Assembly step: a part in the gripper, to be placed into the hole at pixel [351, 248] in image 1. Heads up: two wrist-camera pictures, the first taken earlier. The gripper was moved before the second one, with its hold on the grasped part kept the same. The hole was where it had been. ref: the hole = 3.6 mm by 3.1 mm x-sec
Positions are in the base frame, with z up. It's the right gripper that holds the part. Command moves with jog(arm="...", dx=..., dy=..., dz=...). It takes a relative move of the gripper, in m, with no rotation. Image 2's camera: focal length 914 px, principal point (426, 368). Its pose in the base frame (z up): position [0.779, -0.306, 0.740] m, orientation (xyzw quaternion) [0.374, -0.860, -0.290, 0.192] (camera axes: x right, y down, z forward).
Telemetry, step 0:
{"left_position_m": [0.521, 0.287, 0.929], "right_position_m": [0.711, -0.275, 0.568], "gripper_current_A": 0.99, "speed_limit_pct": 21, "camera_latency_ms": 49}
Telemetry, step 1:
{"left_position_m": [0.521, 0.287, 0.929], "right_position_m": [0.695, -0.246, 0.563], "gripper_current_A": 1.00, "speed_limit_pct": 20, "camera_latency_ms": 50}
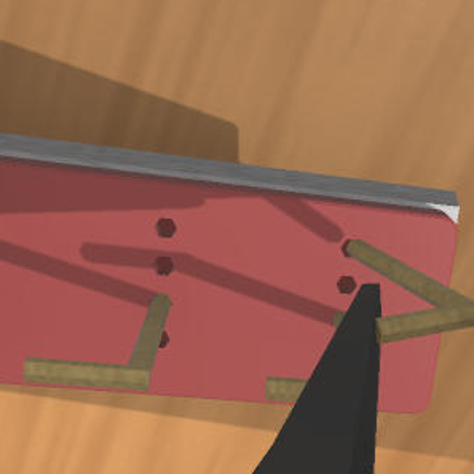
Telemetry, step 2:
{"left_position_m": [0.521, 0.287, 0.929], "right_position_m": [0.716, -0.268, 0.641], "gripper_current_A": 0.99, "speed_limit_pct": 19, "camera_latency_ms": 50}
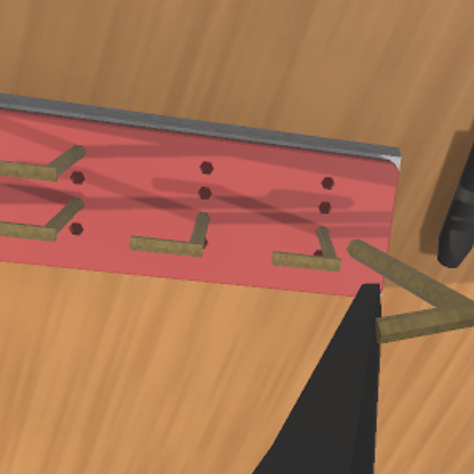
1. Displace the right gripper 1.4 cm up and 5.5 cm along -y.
jog(arm="right", dx=0.000, dy=-0.055, dz=0.014)
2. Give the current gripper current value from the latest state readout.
0.99 A
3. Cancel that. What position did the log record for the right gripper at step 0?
[0.711, -0.275, 0.568]
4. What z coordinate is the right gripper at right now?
0.641
